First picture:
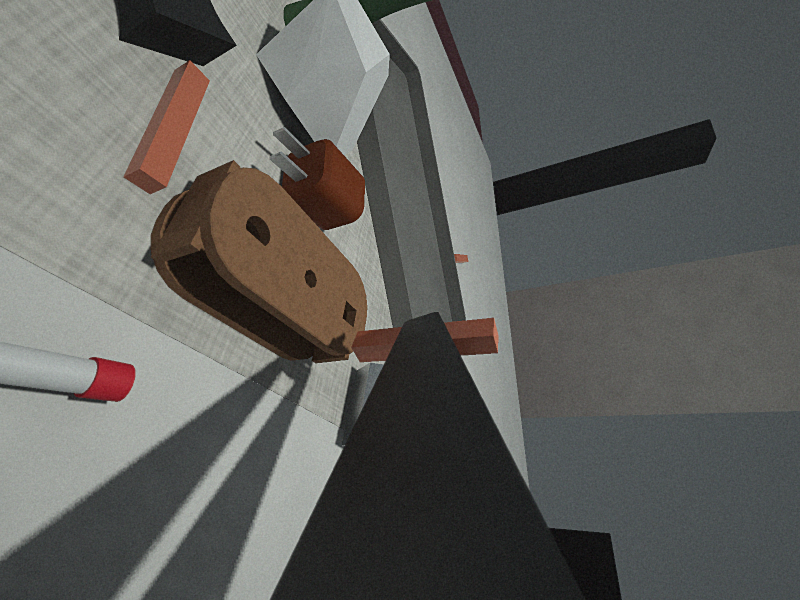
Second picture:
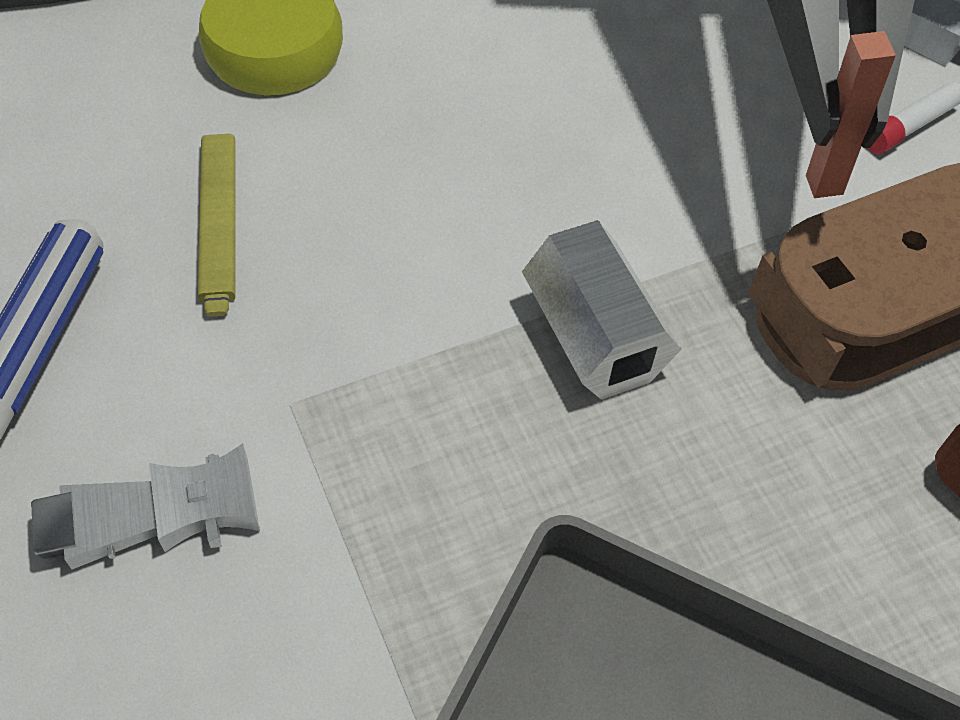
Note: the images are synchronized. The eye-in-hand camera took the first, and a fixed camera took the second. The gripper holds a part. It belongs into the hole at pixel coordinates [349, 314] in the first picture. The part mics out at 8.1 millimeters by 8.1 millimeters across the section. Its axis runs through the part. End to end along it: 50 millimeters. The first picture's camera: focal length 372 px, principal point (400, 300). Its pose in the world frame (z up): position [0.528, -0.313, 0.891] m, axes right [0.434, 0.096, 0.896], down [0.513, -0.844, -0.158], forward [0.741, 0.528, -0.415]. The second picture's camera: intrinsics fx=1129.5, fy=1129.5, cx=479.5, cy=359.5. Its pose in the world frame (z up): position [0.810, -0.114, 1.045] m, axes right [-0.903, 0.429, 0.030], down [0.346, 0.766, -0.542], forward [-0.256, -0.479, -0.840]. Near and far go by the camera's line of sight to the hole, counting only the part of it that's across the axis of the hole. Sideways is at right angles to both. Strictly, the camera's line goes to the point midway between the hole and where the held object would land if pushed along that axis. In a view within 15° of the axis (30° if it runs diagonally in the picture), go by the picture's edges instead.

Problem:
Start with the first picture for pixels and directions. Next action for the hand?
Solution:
Swing the part's back end 2 degrees toward the top of the picture and 3 degrees to the near side, pivoting on its tip. Twist it 18 degrees counterclockwise, as seen from its back end. Shift the part 13.2 mm toward the top of the picture and 15.8 mm to the far side. Then guide it straight in.
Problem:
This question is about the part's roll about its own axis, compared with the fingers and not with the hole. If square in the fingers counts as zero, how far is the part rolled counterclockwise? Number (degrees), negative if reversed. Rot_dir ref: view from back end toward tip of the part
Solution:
10
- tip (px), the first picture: (358, 346)
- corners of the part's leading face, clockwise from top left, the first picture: (357, 331), (365, 346), (359, 362), (351, 347)
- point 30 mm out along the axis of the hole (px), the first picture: (414, 303)
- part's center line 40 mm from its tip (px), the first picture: (465, 337)
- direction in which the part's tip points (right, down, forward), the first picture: [-0.92, 0.12, 0.36]
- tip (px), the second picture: (824, 185)
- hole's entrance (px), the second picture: (833, 272)
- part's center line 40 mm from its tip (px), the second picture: (862, 76)
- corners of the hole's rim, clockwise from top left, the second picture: (811, 266), (837, 256), (855, 279), (829, 289)
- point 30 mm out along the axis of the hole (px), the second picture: (869, 198)
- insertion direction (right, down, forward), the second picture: [-0.03, 0.54, 0.84]
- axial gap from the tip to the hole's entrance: 12.0 mm
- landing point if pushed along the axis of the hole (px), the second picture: (812, 213)
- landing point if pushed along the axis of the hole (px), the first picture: (332, 350)
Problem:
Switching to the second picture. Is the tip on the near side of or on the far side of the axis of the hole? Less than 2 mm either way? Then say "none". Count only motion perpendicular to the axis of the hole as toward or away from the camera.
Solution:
far side
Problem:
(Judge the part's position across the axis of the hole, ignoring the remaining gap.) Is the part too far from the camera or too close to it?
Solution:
Too far from the camera, by 17.0 mm.
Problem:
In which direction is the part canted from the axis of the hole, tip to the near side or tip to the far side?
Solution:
far side
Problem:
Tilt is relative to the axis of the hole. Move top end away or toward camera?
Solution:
away
